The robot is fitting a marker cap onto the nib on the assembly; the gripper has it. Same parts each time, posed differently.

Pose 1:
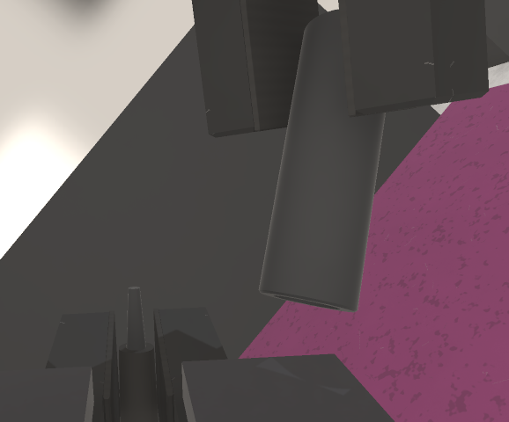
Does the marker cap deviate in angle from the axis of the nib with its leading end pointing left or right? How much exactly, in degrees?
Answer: left, 13°
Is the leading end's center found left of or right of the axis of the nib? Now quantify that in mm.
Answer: right, 26.1 mm
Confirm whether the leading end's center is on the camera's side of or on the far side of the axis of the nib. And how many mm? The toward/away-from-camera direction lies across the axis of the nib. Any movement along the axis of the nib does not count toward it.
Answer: camera's side, 21.1 mm
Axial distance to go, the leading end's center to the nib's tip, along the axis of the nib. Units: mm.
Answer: 2.0 mm

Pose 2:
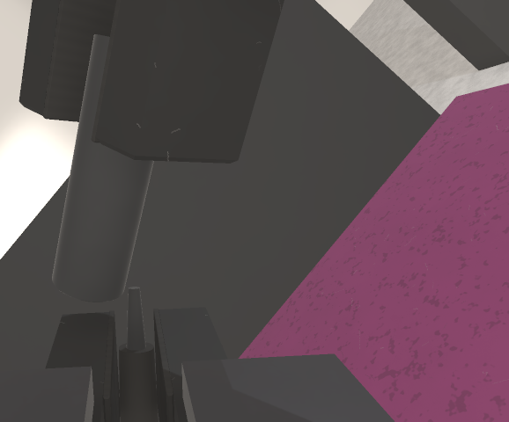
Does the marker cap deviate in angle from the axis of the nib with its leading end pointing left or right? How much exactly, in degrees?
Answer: left, 13°
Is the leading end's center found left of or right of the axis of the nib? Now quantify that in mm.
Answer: left, 8.0 mm
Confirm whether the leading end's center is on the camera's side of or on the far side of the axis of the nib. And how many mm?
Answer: camera's side, 6.5 mm
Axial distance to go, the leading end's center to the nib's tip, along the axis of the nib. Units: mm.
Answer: 2.3 mm

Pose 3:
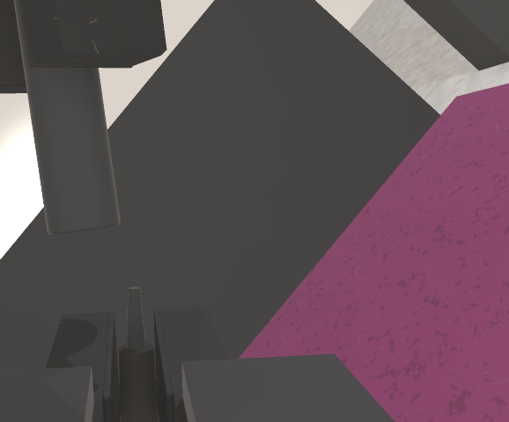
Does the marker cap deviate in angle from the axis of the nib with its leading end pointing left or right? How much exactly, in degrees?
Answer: right, 6°
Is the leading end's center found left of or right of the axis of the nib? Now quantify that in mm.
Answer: left, 8.3 mm
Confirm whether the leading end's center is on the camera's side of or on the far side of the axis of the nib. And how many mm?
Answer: camera's side, 6.4 mm
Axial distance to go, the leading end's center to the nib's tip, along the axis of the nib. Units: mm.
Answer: 11.7 mm

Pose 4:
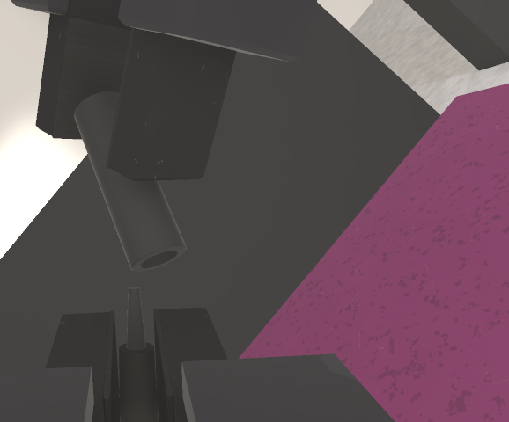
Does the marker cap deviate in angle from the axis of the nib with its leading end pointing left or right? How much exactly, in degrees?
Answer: right, 18°
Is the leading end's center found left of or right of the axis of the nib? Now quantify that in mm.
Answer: right, 5.1 mm
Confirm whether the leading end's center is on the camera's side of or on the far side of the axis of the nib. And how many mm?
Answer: far side, 10.3 mm
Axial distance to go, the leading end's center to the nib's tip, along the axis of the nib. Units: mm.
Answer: 3.7 mm

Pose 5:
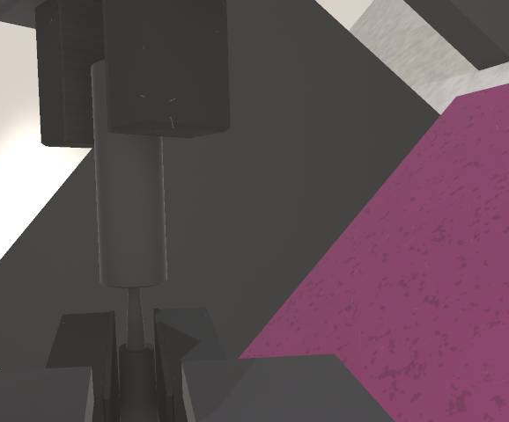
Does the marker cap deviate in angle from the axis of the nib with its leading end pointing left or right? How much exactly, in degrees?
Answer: 0°
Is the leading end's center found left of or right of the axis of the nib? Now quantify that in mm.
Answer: 0.0 mm
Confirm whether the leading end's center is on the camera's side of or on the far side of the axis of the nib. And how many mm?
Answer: 0.0 mm
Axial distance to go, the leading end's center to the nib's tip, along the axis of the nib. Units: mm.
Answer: 1.1 mm

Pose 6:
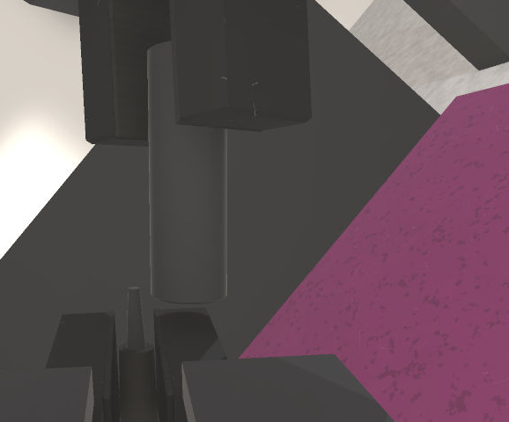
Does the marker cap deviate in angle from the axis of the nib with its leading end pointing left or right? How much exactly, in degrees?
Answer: left, 1°
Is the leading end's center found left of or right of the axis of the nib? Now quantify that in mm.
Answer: right, 9.4 mm
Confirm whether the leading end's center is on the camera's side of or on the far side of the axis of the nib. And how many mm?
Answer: camera's side, 9.2 mm
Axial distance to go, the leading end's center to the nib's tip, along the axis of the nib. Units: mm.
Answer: 0.4 mm

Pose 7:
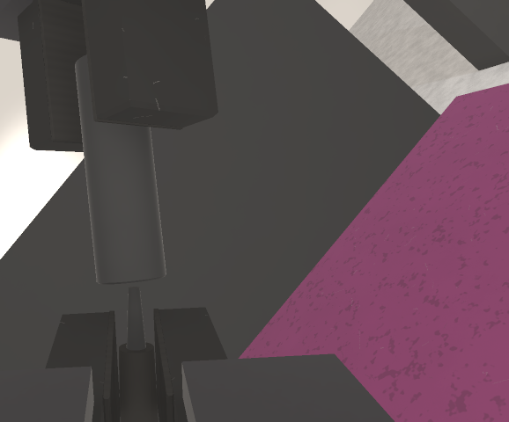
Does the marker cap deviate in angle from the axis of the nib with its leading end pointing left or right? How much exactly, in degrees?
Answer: right, 4°
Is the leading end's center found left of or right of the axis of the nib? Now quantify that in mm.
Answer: left, 0.3 mm
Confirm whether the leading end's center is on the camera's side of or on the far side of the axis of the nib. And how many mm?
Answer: camera's side, 3.5 mm
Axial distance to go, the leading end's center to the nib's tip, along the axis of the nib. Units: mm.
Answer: 2.2 mm

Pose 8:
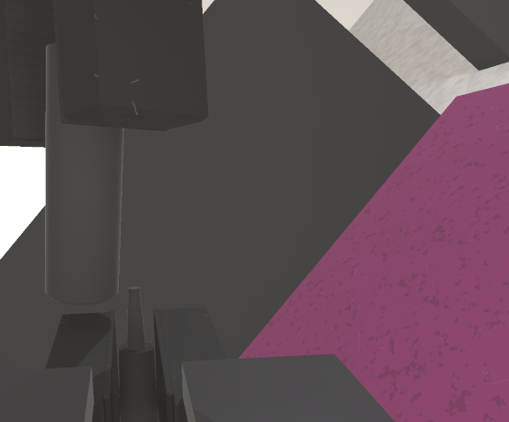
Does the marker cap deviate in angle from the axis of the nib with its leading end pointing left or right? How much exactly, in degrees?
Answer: left, 4°
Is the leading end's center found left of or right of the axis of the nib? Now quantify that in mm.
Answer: left, 9.2 mm
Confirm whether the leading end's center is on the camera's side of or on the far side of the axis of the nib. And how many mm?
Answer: camera's side, 6.7 mm
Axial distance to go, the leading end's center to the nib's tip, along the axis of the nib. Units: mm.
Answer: 1.1 mm
